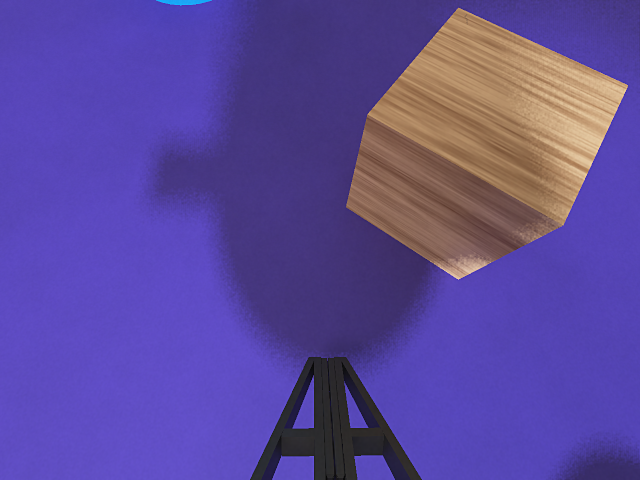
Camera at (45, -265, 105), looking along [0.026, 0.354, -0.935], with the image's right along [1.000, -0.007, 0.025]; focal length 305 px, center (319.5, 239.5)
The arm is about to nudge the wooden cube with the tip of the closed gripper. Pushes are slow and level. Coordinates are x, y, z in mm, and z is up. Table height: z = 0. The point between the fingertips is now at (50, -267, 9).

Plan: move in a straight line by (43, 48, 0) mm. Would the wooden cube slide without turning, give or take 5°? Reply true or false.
false

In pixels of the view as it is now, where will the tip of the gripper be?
(448, 216)

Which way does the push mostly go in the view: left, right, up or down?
up

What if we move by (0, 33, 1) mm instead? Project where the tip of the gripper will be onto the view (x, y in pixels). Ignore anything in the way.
(325, 254)

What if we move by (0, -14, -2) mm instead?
(327, 417)
